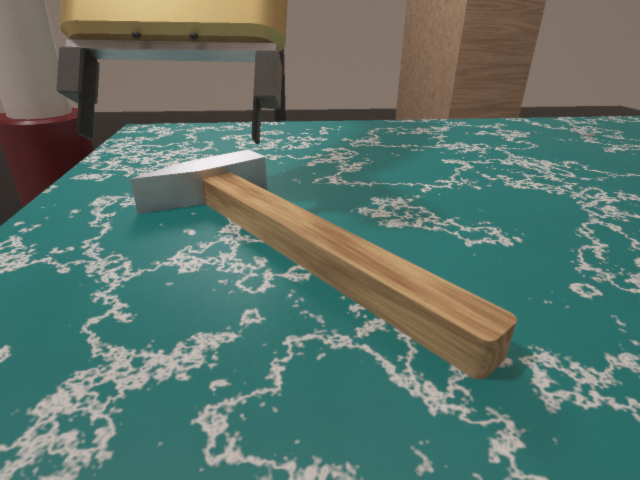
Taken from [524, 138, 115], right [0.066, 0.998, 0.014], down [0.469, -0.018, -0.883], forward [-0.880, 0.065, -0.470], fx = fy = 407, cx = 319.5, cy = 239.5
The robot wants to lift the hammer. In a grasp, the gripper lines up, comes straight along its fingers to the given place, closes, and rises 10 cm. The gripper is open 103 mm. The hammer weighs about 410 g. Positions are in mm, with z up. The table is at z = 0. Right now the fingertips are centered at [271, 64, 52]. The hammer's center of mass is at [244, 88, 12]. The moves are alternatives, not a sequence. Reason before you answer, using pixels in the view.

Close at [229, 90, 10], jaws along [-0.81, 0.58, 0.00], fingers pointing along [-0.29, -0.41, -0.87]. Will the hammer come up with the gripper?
Open fingertips: [173, 202] and [270, 162]
Their height above the table: 10 mm
Way in: clear.
The fingers overlap it by 20 mm from their tips.
Width at the pads: 64 mm
Once gripped, the pads press on it about 20° from head-on.
Weight: about 410 g
Center of mass: [223, 184]
The pads can hold that.
Answer: Yes.

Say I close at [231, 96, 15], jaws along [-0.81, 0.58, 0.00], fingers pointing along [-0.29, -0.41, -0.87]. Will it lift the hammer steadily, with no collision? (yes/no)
Open fingertips: [180, 196] and [277, 158]
Their height above the table: 15 mm
Way in: clear.
The fingers overlap it by 13 mm from their tips.
Width at the pads: 59 mm
Once gripped, the pads press on it about 20° from head-on.
Weight: about 410 g
Center of mass: [223, 184]
The pads can hold that.
Answer: yes
